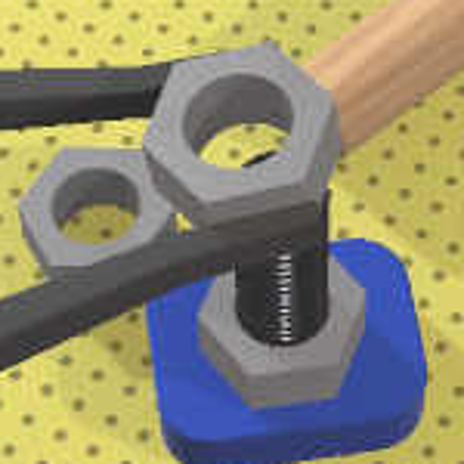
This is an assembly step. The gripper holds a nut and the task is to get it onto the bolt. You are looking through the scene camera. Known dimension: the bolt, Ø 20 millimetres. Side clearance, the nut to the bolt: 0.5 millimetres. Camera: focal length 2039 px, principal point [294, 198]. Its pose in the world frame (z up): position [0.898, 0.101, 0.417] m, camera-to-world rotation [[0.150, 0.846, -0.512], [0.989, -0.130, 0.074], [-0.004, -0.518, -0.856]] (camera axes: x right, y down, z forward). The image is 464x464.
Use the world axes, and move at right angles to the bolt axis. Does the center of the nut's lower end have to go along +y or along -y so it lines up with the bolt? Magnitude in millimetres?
+y, 6 mm
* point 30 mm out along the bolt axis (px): [278, 104]
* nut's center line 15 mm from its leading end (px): [239, 126]
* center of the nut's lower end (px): [249, 168]

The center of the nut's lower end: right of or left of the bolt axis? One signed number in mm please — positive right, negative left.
-6

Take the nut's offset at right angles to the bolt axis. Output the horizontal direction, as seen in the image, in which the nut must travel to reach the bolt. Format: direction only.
right
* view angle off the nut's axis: 33°

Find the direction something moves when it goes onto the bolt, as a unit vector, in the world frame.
[0.00, 0.00, -1.00]
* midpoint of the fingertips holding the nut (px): [301, 140]
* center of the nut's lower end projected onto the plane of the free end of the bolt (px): [250, 192]

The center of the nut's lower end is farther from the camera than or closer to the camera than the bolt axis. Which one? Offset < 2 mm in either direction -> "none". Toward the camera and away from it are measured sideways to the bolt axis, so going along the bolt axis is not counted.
none

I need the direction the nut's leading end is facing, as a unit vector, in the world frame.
[0.01, 0.10, -0.99]

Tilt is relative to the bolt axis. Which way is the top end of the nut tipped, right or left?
It's tipped left.

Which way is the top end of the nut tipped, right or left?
It's tipped left.

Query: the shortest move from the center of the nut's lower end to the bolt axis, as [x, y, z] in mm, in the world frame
[0.4, 5.8, 0.0]
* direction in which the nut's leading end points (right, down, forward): [0.11, 0.51, 0.85]
